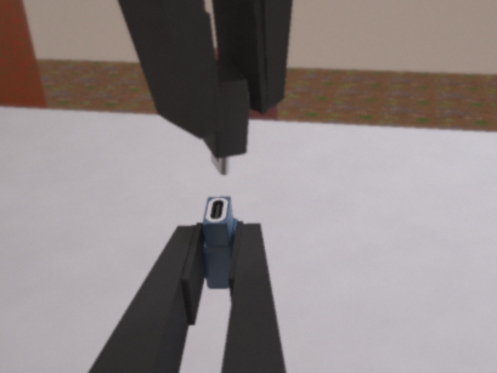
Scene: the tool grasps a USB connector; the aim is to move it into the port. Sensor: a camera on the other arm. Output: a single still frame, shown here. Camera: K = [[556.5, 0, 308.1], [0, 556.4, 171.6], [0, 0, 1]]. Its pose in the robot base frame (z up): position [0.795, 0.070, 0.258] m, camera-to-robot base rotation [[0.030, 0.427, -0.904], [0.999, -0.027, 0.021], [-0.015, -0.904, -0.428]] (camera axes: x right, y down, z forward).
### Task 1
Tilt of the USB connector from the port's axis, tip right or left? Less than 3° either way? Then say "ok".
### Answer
Left

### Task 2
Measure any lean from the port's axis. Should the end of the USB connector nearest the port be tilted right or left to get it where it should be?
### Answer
right

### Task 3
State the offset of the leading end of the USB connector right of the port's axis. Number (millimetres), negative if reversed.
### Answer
+2.1

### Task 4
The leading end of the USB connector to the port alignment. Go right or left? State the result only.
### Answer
Left

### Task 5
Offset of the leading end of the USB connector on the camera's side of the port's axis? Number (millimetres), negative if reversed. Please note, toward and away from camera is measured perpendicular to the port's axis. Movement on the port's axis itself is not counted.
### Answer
+9.7

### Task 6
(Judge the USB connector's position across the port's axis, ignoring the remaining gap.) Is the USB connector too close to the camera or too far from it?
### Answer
Too close

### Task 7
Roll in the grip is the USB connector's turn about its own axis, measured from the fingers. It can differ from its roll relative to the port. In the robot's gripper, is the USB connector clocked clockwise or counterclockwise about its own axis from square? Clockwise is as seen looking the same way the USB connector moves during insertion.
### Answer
Clockwise

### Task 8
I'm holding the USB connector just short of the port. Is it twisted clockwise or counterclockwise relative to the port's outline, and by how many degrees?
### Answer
Counterclockwise, 26.1 degrees.

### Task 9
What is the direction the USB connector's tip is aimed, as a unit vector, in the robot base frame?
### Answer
[-0.13, -0.12, -0.98]

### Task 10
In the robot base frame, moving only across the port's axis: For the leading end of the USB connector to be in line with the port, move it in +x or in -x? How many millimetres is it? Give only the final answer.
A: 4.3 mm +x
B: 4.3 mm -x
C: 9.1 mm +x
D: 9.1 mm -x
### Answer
D

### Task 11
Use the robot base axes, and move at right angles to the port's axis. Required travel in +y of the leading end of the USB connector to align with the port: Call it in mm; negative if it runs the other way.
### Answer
-3.7

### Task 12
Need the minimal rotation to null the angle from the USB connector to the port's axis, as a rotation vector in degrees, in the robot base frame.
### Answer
[7, 0, -1]

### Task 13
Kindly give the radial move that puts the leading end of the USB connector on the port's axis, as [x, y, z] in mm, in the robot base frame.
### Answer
[-9.1, -3.7, 1.2]
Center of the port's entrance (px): x=217, y=209
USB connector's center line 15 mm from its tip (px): x=221, y=112
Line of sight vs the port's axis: 53.8°
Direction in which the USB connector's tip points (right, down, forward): [-0.11, 0.84, 0.54]
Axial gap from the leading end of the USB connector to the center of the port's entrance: 19.9 mm
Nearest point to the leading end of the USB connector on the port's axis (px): x=208, y=148
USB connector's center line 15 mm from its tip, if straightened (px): x=213, y=112
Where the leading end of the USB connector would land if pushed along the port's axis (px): x=227, y=230
